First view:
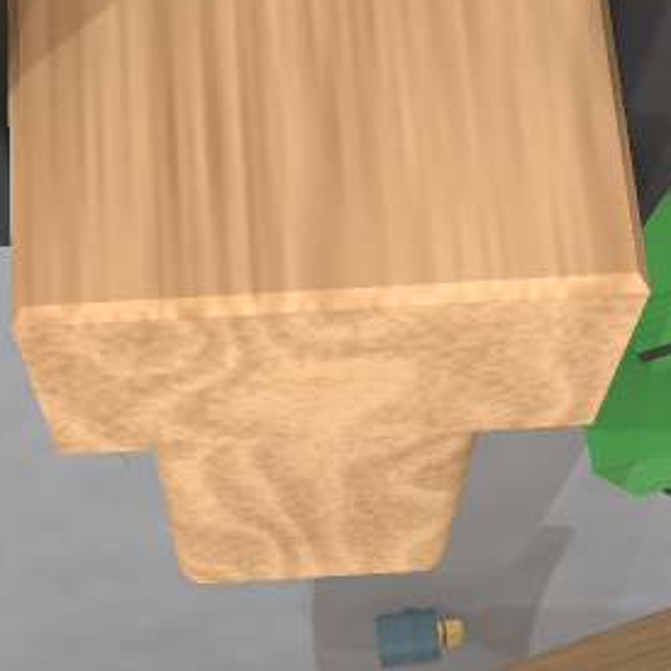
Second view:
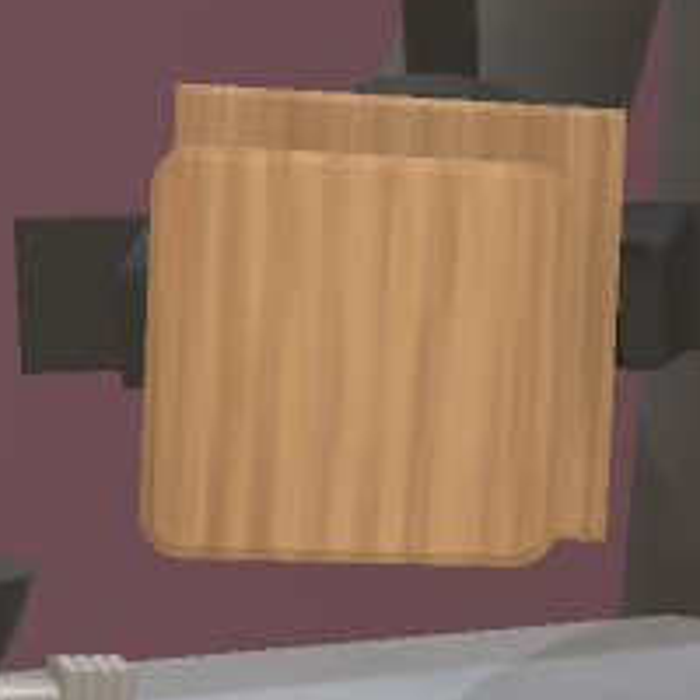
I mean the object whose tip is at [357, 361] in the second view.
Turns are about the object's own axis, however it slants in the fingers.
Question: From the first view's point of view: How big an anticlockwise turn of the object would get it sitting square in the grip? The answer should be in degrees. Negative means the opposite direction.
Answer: -4
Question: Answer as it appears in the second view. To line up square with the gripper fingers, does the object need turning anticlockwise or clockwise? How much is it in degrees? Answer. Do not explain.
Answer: Anticlockwise, 4°
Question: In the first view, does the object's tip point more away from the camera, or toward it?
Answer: Away
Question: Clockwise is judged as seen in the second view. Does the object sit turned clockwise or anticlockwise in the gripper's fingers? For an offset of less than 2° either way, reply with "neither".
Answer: Clockwise
